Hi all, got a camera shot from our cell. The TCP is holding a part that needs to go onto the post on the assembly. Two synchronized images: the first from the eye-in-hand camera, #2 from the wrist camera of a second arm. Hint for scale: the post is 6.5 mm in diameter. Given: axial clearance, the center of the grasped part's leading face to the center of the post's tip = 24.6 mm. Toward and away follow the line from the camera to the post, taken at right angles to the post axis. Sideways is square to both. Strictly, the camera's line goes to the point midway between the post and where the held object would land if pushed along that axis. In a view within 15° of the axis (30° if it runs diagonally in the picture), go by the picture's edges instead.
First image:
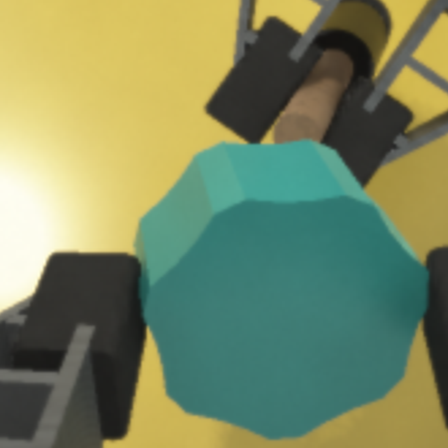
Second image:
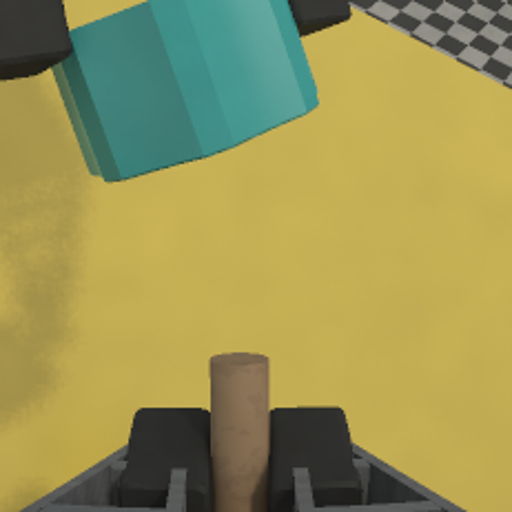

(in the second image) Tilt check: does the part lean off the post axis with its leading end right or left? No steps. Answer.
right
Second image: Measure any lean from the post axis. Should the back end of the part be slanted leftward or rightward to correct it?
It should be slanted rightward.
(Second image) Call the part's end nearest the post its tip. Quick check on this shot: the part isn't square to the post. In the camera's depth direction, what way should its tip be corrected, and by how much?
Toward the camera, 11°
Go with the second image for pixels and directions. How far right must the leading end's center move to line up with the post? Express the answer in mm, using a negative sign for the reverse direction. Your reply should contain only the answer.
+3
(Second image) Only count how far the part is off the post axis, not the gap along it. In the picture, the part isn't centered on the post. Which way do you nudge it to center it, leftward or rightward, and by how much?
Rightward, 3 mm
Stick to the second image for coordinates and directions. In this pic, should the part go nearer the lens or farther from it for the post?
Nearer
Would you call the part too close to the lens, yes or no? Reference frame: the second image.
No
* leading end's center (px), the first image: (261, 252)
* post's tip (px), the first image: (296, 136)
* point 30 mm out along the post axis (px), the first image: (246, 225)
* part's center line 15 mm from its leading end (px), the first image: (288, 317)
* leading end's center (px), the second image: (207, 136)
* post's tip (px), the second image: (239, 358)
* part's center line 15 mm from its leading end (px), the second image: (163, 12)
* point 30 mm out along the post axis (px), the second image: (236, 85)
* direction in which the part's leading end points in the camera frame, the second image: [0.33, 0.94, 0.12]
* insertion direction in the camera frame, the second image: [0.01, 1.00, -0.07]
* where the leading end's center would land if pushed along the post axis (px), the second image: (209, 350)
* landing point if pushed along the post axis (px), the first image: (300, 175)
